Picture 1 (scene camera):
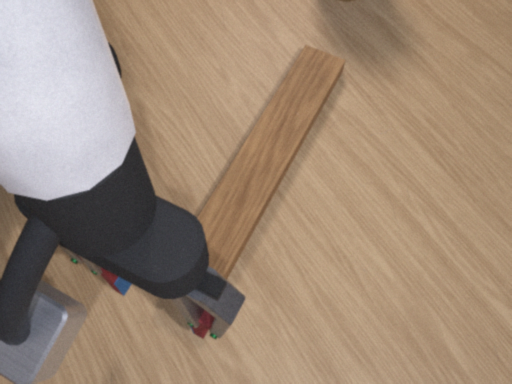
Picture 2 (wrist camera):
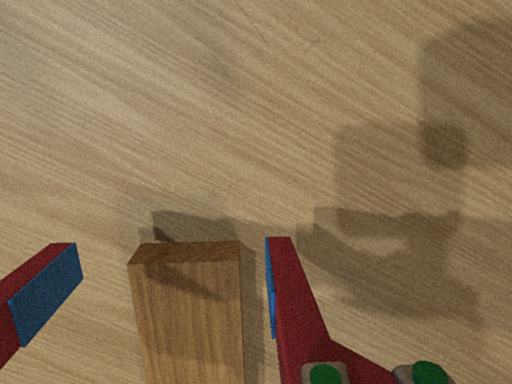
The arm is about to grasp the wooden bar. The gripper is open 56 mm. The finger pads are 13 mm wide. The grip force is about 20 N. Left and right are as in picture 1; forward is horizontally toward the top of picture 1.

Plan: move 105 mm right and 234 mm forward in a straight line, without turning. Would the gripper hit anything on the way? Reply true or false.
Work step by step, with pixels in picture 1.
Path of the gripper's tip: (163, 306) to (300, 52)
Height above the table: 36 mm to 36 mm
Nothing is in the way.
Answer: false
